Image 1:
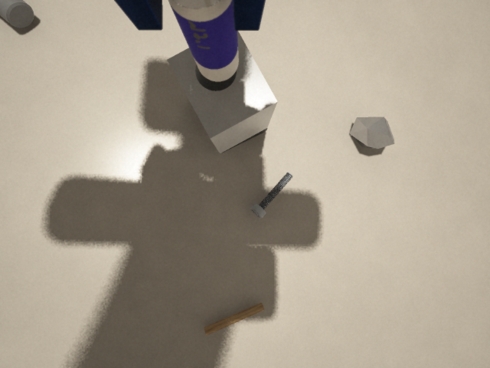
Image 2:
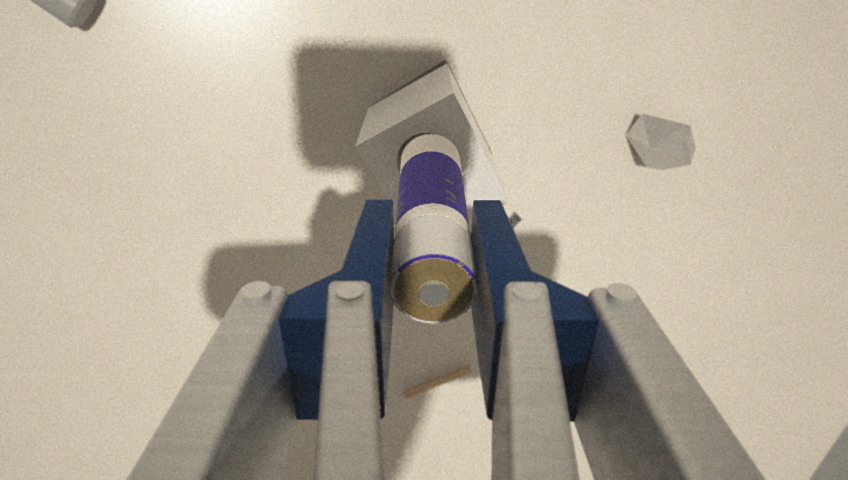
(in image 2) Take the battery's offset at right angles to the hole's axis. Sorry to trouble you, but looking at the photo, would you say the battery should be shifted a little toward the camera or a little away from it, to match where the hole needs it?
away
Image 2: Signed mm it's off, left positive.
-1 mm
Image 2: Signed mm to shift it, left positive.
1 mm
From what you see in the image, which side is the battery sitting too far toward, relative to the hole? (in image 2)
The right
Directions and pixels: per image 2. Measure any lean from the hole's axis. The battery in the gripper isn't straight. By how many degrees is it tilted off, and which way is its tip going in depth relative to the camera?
4°, tip toward the camera
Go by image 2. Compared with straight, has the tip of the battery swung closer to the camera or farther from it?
closer
